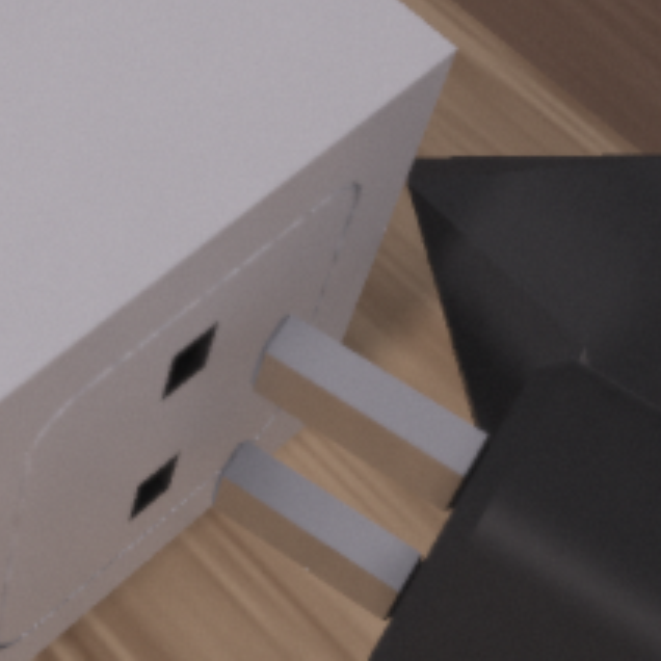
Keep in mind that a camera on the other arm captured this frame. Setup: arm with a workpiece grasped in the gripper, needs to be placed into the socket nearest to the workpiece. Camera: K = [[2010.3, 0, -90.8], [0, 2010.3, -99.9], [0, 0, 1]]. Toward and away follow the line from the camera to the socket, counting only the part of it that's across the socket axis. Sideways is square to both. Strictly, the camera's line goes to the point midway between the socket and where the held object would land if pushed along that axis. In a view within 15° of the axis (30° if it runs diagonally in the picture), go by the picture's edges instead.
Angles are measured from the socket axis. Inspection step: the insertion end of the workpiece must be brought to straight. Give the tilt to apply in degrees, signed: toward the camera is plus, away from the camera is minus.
-6°
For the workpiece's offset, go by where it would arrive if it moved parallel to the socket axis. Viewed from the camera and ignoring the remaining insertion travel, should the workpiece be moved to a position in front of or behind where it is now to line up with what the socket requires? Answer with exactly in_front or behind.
in_front
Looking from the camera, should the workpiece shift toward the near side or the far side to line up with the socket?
Near side
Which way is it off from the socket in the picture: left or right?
Right
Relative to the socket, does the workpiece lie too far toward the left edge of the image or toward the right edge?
It lies too far toward the right edge.
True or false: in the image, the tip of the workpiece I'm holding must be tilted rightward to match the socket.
True
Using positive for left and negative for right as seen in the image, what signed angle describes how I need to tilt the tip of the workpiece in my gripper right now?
-13°
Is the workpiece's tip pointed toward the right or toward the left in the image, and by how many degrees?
Toward the left, 13°
